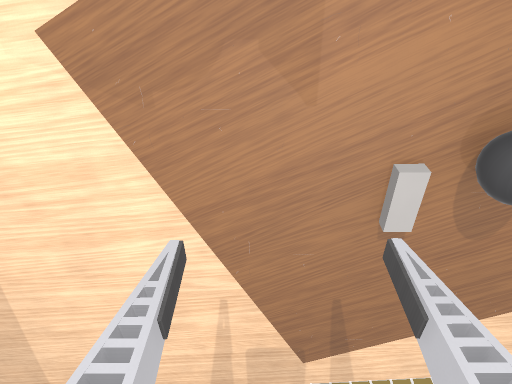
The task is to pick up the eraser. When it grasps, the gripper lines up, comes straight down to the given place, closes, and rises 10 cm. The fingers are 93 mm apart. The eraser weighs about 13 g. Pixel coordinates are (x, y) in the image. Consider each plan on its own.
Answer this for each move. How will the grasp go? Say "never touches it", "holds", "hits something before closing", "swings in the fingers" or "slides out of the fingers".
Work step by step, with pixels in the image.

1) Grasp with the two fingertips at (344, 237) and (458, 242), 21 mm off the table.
Way in: clear.
Between the pads: nothing. They close 8 mm short of it.
Answer: never touches it

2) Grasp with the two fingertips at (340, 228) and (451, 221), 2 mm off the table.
Way in: clear.
The fingers overlap it by 10 mm from their tips.
Width at the pads: 22 mm
Once gripped, the pads press on it head-on.
Weight: about 13 g
Center of mass: (402, 199), 28 mm horizontally from the middle of where it's gripped
The pads can hold that.
Answer: holds

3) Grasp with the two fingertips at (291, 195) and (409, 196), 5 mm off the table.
Way in: a finger hits the eraser at (410, 207).
Answer: hits something before closing

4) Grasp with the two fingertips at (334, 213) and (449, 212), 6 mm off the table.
Way in: clear.
The fingers overlap it by 7 mm from their tips.
Width at the pads: 23 mm
Once gripped, the pads press on it head-on.
Weight: about 13 g
Center of mass: (402, 199), 14 mm horizontally from the middle of where it's gripped
The pads can hold that.
Answer: holds

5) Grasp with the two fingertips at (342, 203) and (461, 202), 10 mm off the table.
Way in: clear.
The fingers overlap it by 3 mm from their tips.
Width at the pads: 22 mm
Once gripped, the pads press on it head-on.
Weight: about 13 g
Center of mass: (402, 199), 1 mm horizontally from the middle of where it's gripped
The pads can hold that.
Answer: holds

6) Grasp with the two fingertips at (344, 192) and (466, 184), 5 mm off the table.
Way in: a finger hits the ball at (501, 202).
Answer: hits something before closing
